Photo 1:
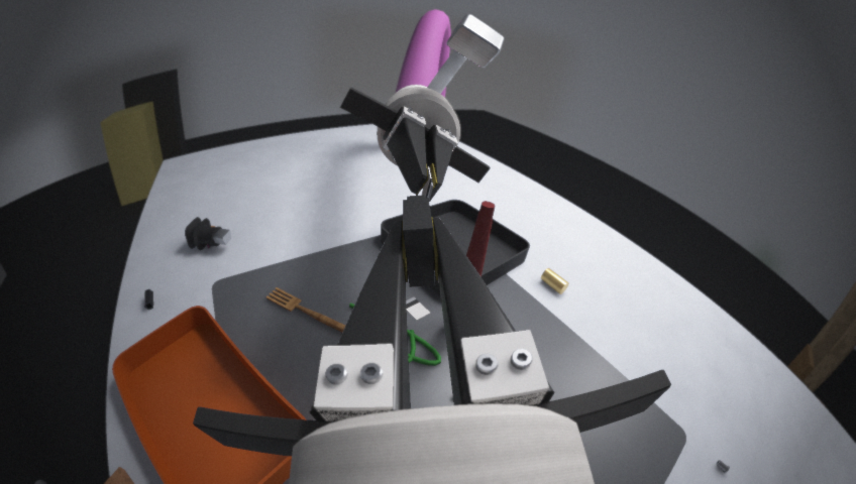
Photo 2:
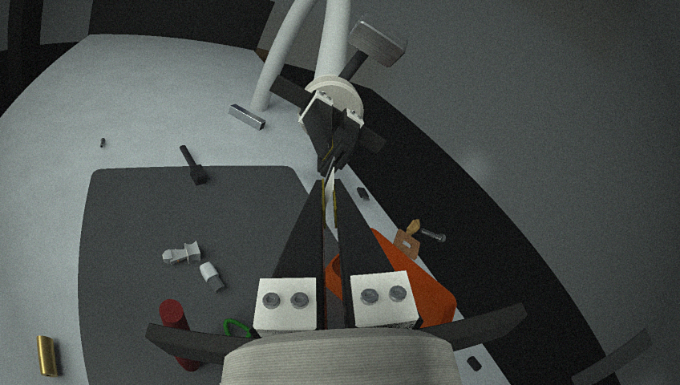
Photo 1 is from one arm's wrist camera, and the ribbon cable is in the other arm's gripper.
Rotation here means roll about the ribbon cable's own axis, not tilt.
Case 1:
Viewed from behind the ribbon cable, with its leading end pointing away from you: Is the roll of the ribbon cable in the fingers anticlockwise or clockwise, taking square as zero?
clockwise
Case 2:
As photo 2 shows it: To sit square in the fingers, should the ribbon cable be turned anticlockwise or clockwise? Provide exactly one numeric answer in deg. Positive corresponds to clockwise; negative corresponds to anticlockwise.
-19
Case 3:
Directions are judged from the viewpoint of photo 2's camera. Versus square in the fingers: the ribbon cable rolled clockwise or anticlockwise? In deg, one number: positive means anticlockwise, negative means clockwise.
-19
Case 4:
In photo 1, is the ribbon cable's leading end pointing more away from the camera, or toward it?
toward
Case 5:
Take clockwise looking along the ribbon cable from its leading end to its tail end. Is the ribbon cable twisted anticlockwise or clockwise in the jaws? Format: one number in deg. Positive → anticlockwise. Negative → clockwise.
19
